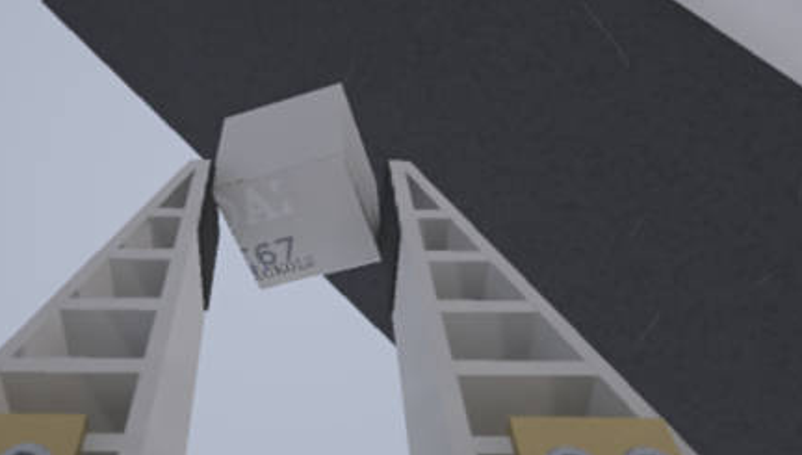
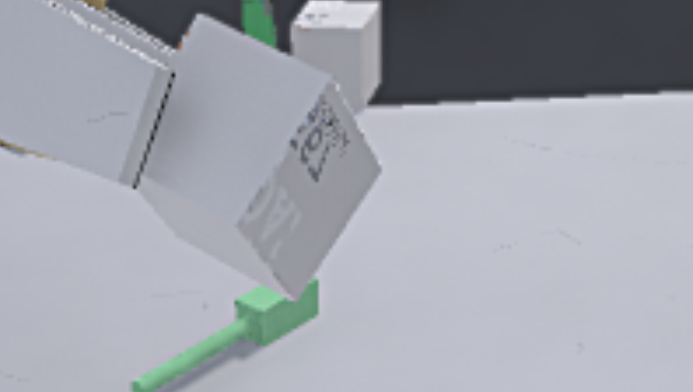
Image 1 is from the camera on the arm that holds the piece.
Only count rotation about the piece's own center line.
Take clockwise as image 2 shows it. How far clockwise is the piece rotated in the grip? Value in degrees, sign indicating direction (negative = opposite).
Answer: 20
